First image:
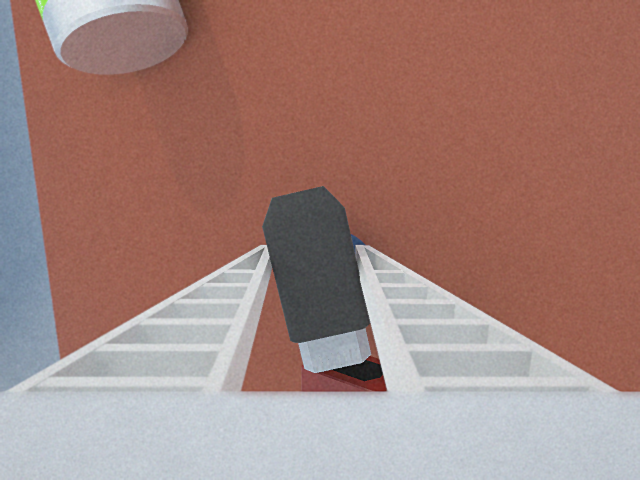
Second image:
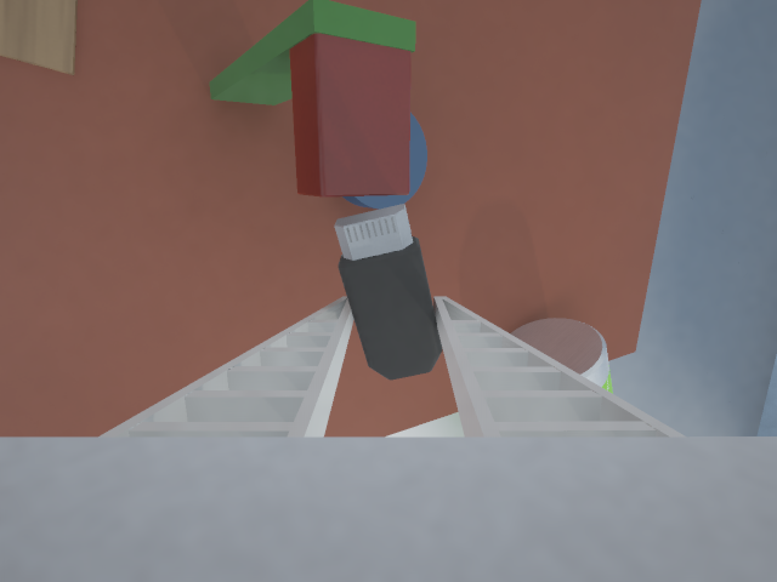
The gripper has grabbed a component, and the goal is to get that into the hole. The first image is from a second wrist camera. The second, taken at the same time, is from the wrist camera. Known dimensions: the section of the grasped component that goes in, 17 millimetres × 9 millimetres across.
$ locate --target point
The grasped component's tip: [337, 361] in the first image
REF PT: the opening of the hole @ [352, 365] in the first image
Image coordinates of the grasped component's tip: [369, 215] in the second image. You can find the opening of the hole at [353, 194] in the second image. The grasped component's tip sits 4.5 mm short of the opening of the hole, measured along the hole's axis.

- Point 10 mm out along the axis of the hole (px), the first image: [353, 331]
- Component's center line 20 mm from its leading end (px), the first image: [320, 285]
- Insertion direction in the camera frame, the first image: [-0.01, 0.96, 0.26]
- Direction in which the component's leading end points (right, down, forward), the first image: [0.22, 0.97, 0.12]
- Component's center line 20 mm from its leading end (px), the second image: [389, 292]
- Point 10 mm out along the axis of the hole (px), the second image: [354, 235]
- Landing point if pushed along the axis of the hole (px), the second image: [369, 195]
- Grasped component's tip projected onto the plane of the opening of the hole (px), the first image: [337, 376]
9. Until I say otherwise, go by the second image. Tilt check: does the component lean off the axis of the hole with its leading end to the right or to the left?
Left
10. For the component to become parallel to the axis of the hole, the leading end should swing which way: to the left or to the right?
Right
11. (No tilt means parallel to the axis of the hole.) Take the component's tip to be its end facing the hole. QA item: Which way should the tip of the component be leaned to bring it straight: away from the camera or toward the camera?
The tip should be leaned 7° away from the camera.
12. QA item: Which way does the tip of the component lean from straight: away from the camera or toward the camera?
The tip leans 7° toward the camera.
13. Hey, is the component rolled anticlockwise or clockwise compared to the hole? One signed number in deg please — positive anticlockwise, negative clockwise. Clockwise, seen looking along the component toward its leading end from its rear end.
33
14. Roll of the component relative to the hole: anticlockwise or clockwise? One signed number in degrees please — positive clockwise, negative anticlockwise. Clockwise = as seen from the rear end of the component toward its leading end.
-33
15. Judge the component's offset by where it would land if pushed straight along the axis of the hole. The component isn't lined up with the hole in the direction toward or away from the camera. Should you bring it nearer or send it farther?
Farther
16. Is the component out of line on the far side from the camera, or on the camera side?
On the camera side, 5.6 mm.
